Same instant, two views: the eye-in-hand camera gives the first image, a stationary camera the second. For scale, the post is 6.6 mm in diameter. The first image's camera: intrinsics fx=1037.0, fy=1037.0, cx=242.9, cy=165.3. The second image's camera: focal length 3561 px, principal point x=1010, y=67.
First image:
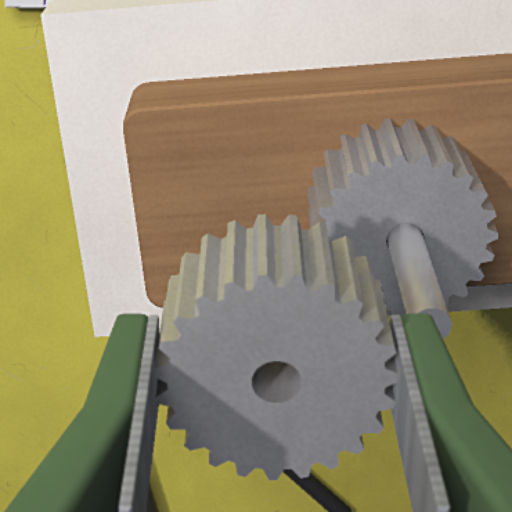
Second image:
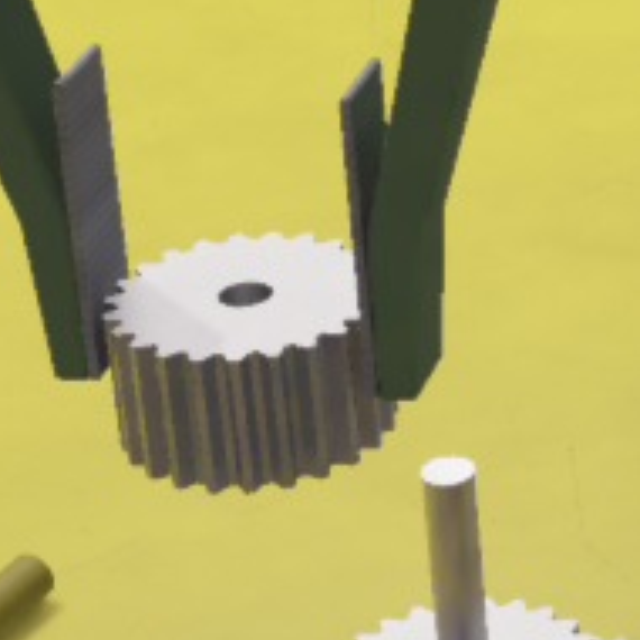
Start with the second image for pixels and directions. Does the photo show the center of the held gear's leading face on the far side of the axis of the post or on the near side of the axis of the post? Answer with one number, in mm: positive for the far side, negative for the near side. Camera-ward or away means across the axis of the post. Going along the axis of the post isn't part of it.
+12.6
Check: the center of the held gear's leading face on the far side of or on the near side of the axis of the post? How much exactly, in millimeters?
12.6 mm to the far side
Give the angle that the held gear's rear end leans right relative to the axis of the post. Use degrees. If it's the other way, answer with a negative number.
-0.2
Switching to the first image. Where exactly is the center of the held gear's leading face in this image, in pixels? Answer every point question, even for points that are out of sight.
x=274, y=312
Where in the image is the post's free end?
x=430, y=325
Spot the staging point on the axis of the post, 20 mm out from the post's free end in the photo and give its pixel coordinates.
x=453, y=401
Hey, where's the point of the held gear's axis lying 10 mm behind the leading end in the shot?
x=275, y=348
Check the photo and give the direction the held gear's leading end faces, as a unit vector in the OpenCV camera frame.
[0.01, -0.40, 0.92]
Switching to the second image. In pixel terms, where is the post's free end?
x=447, y=470
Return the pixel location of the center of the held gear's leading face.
x=260, y=424
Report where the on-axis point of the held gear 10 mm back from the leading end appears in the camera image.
x=252, y=355
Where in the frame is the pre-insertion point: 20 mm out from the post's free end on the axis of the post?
x=435, y=329
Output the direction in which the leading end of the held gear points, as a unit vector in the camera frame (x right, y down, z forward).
[0.02, 0.91, 0.40]
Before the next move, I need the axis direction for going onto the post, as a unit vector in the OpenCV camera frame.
[0.01, 0.91, 0.41]
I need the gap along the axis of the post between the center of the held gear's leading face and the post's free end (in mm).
2.6
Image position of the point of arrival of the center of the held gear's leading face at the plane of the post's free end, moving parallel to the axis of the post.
x=262, y=442
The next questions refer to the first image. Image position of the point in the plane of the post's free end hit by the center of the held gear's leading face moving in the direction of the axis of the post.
x=273, y=304
